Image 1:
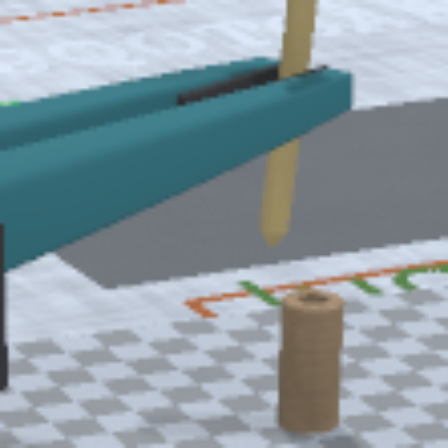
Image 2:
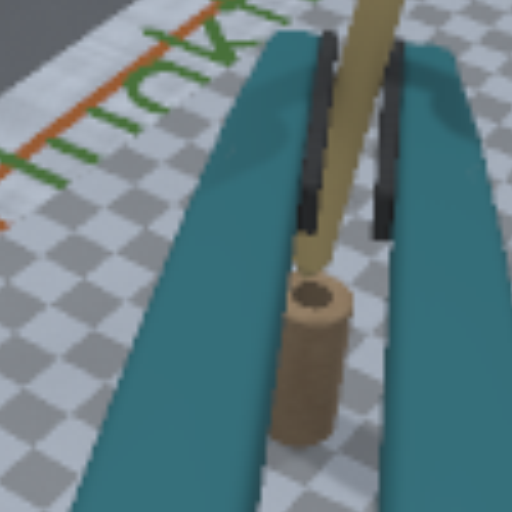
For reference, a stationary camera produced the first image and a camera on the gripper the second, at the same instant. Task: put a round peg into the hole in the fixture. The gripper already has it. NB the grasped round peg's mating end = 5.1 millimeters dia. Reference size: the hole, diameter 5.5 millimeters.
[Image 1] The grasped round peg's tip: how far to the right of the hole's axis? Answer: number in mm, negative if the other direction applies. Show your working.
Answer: Leading end at [271, 245], hole at [312, 298]
Gap along the axis ≈ 12.1 mm
Pushed straight in, it lands at [269, 312]
Its miss has a component of 43.3 px left
Scale that way ≈ 5.66 px/mm
Offset = 43.3 / 5.66 = 7.7 mm
Answer: -7.7
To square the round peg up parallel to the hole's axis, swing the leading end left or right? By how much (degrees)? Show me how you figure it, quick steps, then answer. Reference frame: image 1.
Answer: Leading end at [271, 245]
30 mm back along its center line: [292, 80]
If it were straight, that would be at [277, 76]
The difference has a component of 14.7 px right
At about 5.89 px/mm, that's 14.7 / 5.89 = 2.5 mm
Its top leans asin(2.5 / 30) = 5° that way, so its leading end points left
Answer: 5° right
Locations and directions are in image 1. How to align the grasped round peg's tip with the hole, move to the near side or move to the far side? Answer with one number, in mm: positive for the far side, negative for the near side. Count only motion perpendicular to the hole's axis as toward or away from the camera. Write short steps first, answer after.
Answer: Image 1: leading end at [271, 245], hole at [312, 298]
Image 2: leading end at [305, 275], hole at [312, 295]
Let g be the gap along the axis, d the offset away from image 1's camera, and s the offset to the right in image 1
s ≈ -7.6 mm
In image 1 it looks 8.9 mm out along the axis: 0.95 g + 0.33 d = 8.9
In image 2 it looks -1.2 mm across the axis (right is positive): -0.62 d + 0.79 s = -1.2
Solving: g = 12.1 mm, d = -7.7 mm
Answer: 7.7
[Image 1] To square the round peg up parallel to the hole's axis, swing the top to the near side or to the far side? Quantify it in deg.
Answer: 4° to the far side
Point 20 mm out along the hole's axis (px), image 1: [317, 190]
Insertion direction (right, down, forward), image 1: [0.01, 0.91, 0.42]
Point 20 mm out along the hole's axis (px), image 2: [328, 173]
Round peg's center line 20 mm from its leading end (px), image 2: [341, 144]
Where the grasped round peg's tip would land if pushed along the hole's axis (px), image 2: [295, 348]
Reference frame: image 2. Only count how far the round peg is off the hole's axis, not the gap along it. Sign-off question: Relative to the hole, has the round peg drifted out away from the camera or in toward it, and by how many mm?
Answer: In toward the camera, 10.9 mm
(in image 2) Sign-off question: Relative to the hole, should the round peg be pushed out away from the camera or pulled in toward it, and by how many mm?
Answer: Out away from the camera, 10.9 mm
